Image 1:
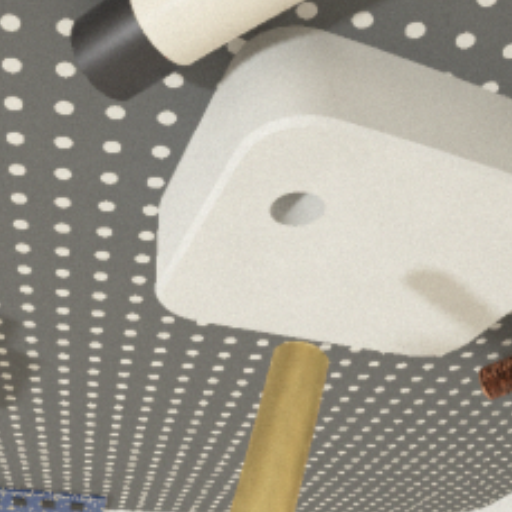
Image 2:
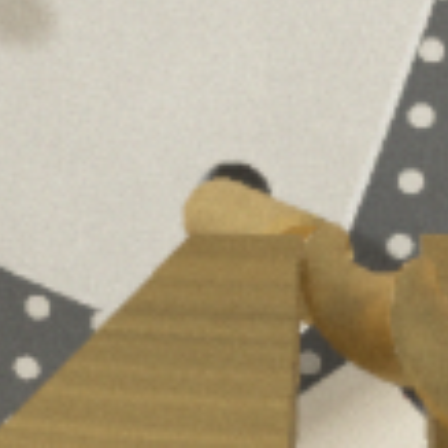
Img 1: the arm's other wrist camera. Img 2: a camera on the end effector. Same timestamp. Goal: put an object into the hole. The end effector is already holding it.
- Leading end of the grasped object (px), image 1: [302, 352]
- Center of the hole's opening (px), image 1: [297, 209]
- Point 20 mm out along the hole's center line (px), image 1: [307, 324]
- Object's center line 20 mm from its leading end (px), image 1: [268, 489]
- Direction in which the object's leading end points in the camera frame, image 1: [0.27, -0.80, 0.54]
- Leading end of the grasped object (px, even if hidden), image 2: [220, 216]
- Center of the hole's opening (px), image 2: [233, 198]
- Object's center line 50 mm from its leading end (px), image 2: [363, 297]
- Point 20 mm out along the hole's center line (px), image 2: [215, 212]
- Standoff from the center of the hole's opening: 24.4 mm
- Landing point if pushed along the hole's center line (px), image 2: [242, 198]
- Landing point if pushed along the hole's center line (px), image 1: [291, 209]
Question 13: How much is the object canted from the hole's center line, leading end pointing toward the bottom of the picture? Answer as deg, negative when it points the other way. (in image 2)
-0.8
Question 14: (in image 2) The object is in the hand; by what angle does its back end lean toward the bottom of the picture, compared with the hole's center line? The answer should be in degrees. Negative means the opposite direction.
0.8
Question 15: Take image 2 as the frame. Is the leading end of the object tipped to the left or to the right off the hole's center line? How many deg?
Left, 15.8 degrees
